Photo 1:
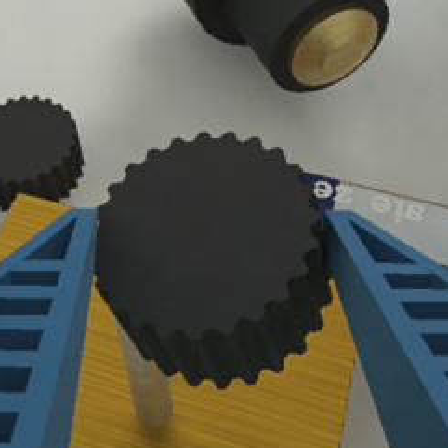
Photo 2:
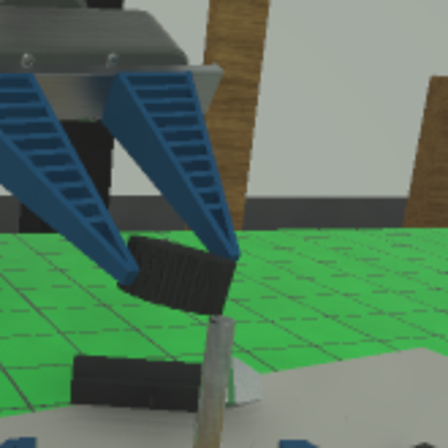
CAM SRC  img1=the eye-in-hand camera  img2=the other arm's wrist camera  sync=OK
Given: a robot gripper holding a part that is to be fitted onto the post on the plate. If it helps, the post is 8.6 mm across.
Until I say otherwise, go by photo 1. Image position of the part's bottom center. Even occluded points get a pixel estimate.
[223, 281]
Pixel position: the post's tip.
[128, 260]
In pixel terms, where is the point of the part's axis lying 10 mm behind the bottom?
[209, 248]
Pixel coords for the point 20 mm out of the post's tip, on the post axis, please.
[115, 190]
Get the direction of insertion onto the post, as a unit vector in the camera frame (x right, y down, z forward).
[0.08, 0.68, 0.73]
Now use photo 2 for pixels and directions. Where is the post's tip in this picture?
[222, 318]
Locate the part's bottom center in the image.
[169, 299]
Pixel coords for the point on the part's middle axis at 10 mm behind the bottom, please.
[177, 268]
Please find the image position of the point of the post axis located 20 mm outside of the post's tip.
[229, 256]
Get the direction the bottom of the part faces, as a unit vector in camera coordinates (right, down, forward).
[-0.25, 0.95, 0.18]
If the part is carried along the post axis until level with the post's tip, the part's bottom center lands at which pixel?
[167, 316]
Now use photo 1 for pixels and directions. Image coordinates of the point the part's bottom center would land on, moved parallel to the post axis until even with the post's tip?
[224, 298]
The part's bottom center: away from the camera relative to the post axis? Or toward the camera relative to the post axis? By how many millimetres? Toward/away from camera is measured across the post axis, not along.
Toward, 8.6 mm
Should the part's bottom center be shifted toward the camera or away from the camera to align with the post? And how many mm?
Away, 8.6 mm
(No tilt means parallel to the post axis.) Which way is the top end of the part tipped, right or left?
It's tipped left.
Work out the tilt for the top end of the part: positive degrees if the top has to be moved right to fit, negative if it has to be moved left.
+12°
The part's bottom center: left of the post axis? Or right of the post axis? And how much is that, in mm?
Right, 15.0 mm
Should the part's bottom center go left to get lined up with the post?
Yes
